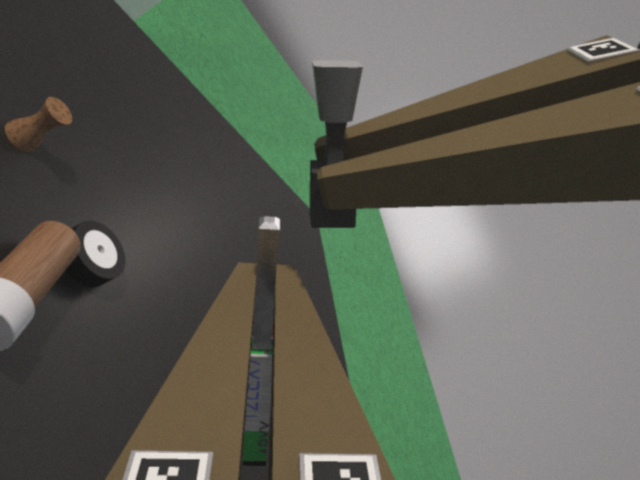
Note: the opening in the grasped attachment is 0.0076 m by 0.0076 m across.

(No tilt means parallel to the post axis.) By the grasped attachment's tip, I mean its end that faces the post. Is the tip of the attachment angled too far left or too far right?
Too far right
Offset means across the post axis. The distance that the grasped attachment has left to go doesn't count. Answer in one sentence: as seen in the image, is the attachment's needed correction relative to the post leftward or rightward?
Its needed correction is leftward.
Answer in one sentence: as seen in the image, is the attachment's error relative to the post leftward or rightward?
Its error is rightward.
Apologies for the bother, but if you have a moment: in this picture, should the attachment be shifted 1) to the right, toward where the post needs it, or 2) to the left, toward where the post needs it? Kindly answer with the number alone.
2
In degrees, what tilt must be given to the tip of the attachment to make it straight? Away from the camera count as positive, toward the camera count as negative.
+9°
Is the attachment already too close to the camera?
No
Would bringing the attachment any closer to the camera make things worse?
No
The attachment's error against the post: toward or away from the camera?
Away
